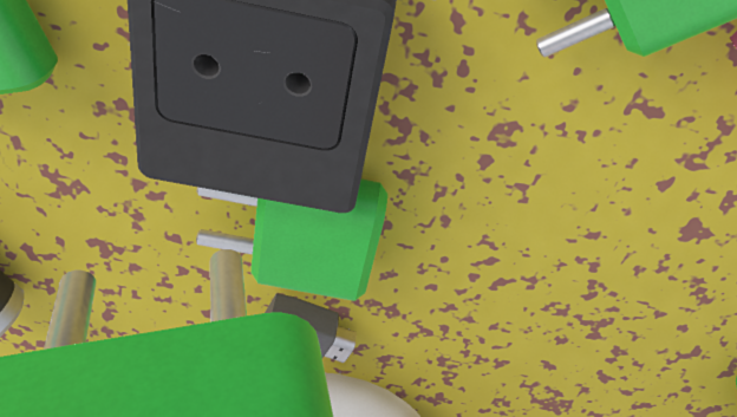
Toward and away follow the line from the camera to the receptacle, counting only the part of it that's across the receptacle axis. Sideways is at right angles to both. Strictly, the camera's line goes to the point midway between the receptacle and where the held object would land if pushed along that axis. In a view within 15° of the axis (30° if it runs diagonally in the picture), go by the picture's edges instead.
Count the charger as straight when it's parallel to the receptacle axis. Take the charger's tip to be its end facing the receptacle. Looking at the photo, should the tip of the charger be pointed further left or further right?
It should be pointed further right.
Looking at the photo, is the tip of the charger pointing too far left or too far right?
It's pointing too far left.
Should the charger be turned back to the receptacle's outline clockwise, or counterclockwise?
clockwise
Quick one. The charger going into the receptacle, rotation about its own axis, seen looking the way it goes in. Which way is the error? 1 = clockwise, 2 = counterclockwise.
2
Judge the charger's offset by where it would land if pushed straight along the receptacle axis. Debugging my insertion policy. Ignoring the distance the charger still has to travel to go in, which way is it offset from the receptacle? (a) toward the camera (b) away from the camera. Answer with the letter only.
a
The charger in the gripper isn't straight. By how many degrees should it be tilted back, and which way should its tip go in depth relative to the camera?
13.7°, tip toward the camera
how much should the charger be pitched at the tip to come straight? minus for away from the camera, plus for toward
+13.7°
